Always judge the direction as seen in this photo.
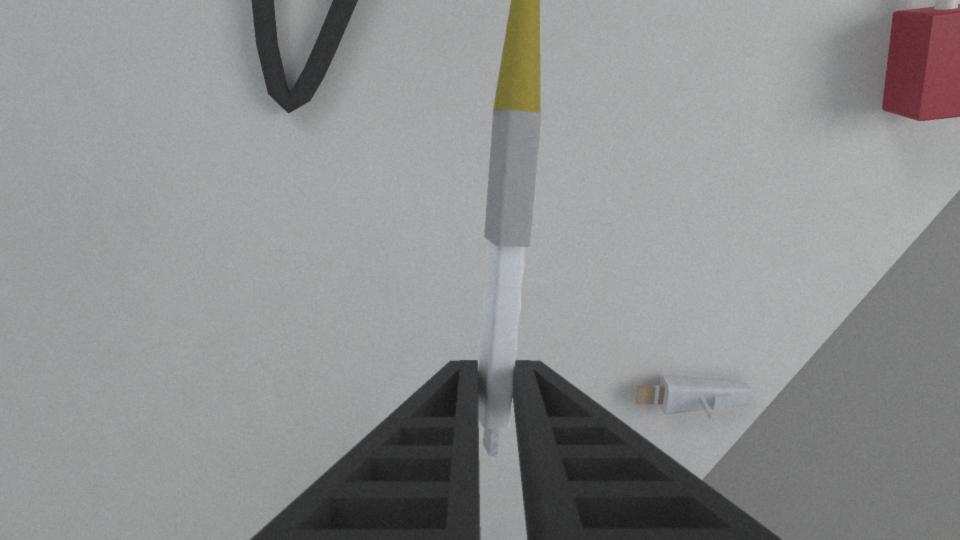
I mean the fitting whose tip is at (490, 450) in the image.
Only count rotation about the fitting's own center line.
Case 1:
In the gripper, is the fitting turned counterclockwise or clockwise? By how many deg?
13° counterclockwise
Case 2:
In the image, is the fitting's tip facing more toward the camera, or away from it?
away
